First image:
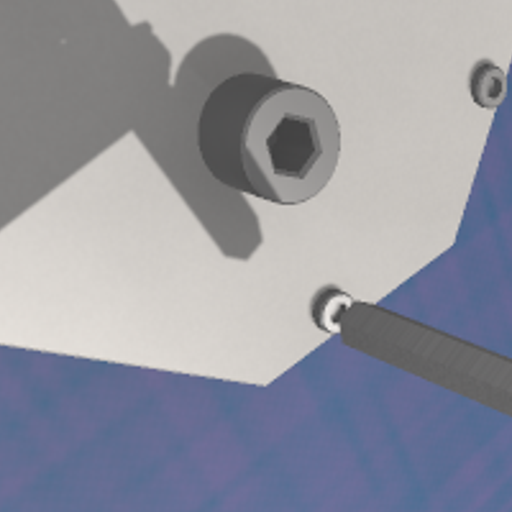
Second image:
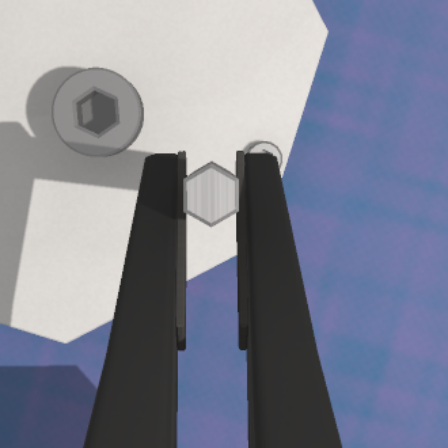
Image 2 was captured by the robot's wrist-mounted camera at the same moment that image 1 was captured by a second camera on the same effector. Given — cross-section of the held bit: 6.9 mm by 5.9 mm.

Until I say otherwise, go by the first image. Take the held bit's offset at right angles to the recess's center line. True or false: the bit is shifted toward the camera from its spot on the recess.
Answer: False
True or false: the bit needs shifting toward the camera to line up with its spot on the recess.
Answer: True
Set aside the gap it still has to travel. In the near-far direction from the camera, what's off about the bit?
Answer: It's too far from the camera.
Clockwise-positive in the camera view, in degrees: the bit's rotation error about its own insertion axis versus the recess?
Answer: 5°
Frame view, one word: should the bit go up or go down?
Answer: up
